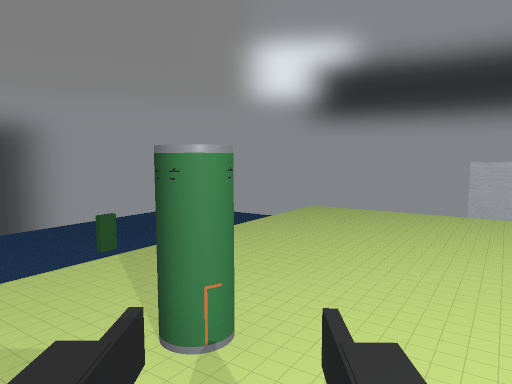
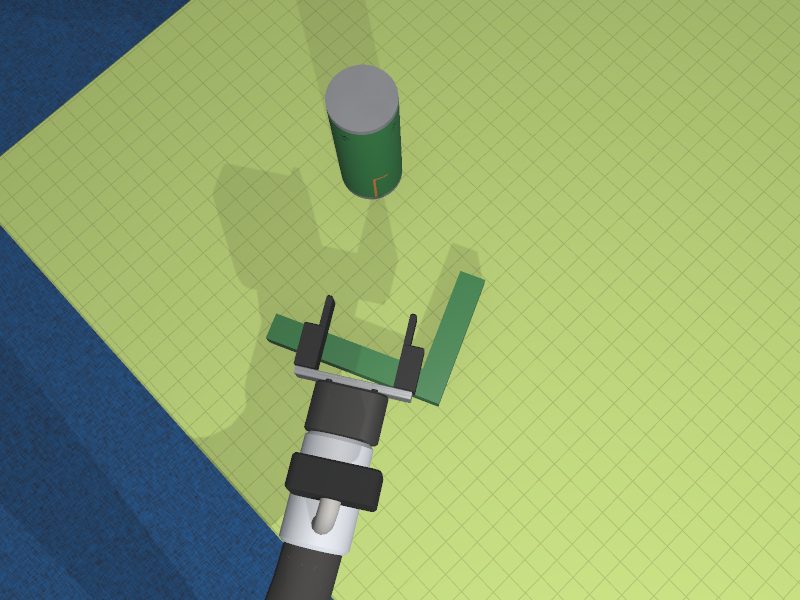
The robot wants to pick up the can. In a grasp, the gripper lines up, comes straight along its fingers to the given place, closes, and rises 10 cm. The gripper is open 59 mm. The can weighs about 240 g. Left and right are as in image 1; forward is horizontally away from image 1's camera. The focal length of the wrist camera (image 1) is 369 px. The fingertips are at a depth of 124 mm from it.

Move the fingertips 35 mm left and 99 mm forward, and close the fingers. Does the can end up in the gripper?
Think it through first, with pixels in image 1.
Open fingertips: (136, 256) and (233, 256)
Their height above the table: 67 mm
Way in: clear.
Between the pads: nothing. They close 9 mm short of it.
Answer: No.
